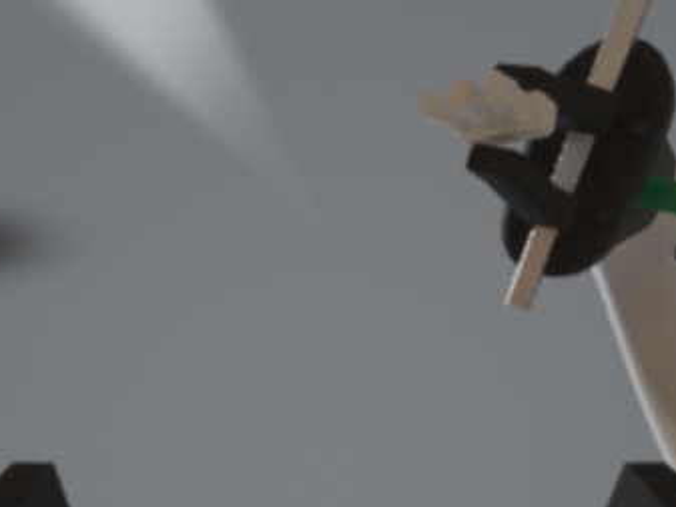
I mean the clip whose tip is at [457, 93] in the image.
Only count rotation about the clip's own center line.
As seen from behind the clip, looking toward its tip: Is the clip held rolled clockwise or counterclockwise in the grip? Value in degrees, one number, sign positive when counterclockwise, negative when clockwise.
-15.8
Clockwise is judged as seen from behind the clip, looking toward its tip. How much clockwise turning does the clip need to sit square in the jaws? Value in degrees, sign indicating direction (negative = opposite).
-15.8
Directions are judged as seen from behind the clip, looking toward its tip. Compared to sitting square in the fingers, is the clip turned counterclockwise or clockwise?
clockwise
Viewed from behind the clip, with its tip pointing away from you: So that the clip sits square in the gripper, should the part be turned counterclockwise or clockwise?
counterclockwise
